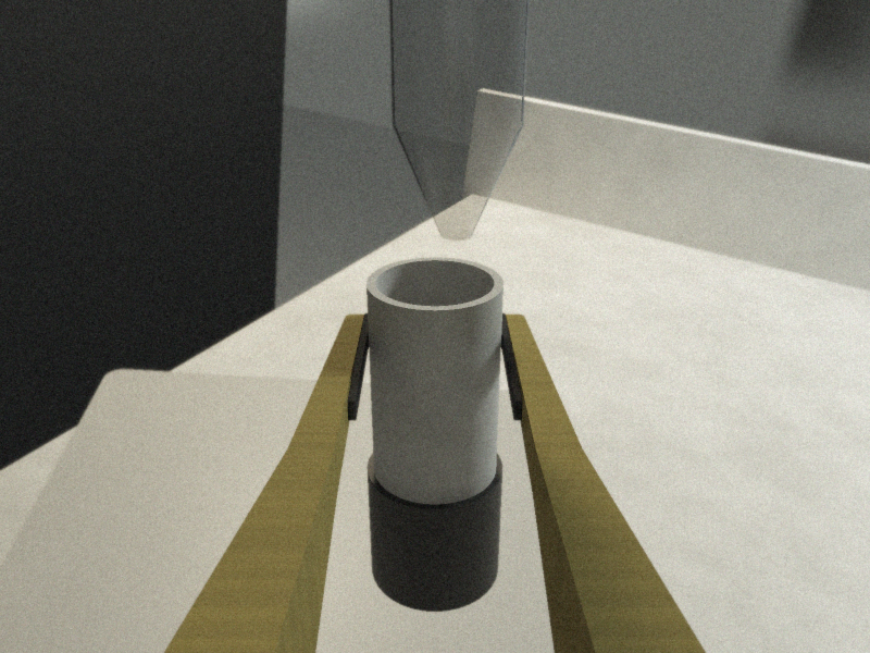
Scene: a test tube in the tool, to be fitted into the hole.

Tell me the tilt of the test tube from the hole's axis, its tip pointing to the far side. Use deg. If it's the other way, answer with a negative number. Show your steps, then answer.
Tip at (456, 235)
30 mm back along its center line: (458, 71)
If it were straight, that would be at (458, 71)
The difference has a component of 0.0 px to the near side
At about 0.85 px/mm, that's 0.0 / 0.85 = 0.0 mm
Its tail end leans asin(0.0 / 30) = 0° that way
So: 0

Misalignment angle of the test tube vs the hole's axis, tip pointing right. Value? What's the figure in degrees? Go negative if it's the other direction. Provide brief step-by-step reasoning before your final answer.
Tip at (456, 235)
30 mm back along its center line: (458, 71)
If it were straight, that would be at (458, 71)
The difference has a component of 0.0 px right
At about 5.77 px/mm, that's 0.0 / 5.77 = 0.0 mm
Its tail end leans asin(0.0 / 30) = 0° that way
So: 0

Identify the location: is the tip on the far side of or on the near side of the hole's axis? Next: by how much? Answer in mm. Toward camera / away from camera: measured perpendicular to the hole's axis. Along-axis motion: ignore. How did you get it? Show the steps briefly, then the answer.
Tip at (456, 235), hole at (434, 281)
Gap along the axis ≈ 11.9 mm
Pushed straight in, it lands at (455, 293)
Its miss has a component of 11.3 px to the near side
Scale that way ≈ 1.97 px/mm
Offset = 11.3 / 1.97 = 5.7 mm
So: Near side, 5.7 mm

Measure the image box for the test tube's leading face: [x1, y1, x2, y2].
[441, 230, 471, 240]

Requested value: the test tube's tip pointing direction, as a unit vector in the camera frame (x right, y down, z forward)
[0.00, 0.90, 0.44]

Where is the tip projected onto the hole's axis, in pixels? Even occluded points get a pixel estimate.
(434, 225)
